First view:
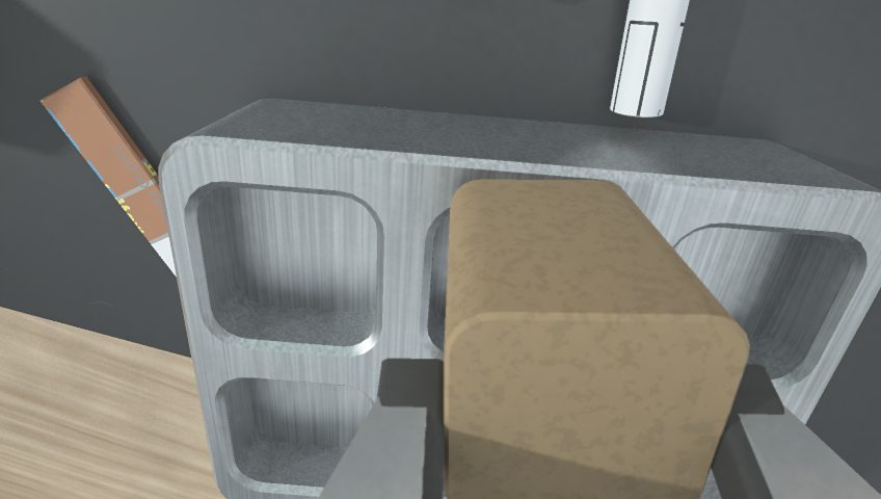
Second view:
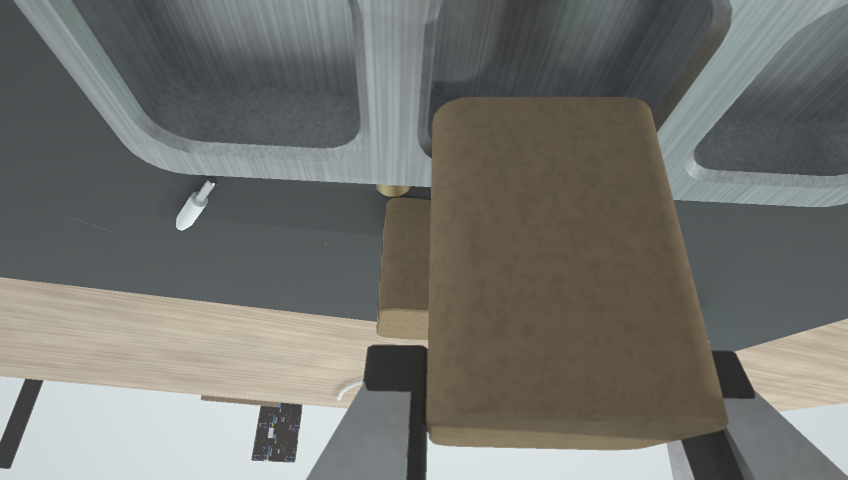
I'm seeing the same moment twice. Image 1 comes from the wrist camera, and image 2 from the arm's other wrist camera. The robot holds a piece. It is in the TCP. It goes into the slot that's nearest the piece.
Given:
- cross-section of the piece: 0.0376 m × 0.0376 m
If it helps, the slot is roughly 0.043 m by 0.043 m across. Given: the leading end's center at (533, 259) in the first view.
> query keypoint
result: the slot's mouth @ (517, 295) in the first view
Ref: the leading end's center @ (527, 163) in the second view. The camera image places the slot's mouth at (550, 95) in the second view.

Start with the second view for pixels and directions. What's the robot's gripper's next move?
Twist the piece 4.6° clockwise, as seen from its tail end. Shift the piece 5.5 mm to the right and 12.0 mm nearer to the camera. Then slide it straight in.
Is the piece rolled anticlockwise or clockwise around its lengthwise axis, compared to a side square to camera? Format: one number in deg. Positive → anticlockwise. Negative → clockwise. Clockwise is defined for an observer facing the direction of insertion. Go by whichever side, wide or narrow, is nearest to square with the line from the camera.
-12.5
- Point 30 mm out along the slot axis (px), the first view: (532, 377)
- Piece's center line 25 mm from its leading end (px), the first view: (552, 323)
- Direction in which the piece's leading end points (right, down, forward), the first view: [0.03, -0.45, 0.89]
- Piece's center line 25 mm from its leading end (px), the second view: (538, 279)
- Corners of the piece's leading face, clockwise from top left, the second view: (436, 96), (657, 97), (594, 212), (436, 210)
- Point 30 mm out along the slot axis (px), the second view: (569, 243)
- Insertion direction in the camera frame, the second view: [0.02, -0.89, 0.46]
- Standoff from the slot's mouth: 5.5 mm
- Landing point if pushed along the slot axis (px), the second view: (525, 141)
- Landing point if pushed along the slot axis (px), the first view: (530, 248)
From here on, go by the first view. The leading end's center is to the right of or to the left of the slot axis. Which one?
Right
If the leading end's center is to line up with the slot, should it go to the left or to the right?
Left
